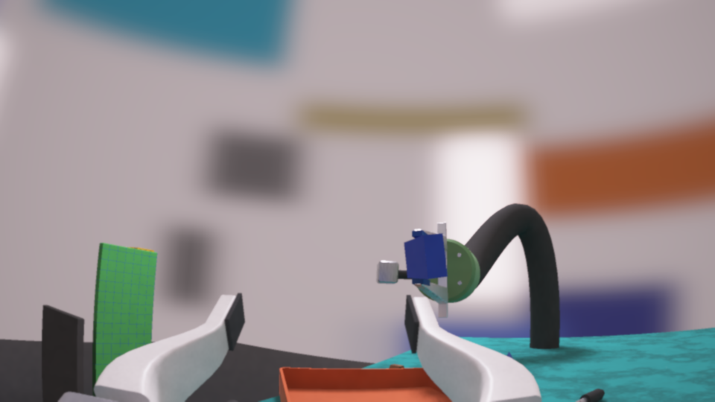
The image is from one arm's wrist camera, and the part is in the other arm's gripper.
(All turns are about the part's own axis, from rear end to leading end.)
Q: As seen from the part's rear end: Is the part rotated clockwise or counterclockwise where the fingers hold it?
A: clockwise
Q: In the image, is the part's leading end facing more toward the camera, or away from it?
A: toward
